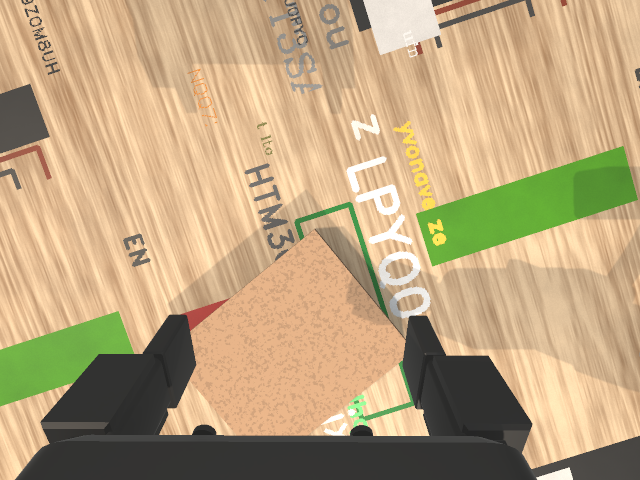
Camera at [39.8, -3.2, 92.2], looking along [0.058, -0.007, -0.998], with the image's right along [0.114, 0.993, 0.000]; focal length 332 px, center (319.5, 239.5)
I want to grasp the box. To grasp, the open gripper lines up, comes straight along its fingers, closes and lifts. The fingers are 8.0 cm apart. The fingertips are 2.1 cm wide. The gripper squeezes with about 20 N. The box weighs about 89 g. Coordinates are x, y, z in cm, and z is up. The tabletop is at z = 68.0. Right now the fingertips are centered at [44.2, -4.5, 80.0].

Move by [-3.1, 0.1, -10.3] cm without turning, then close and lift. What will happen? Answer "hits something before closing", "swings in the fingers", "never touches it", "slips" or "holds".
slips

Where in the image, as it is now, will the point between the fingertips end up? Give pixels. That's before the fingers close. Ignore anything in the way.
[303, 241]

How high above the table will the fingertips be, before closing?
1.6 cm
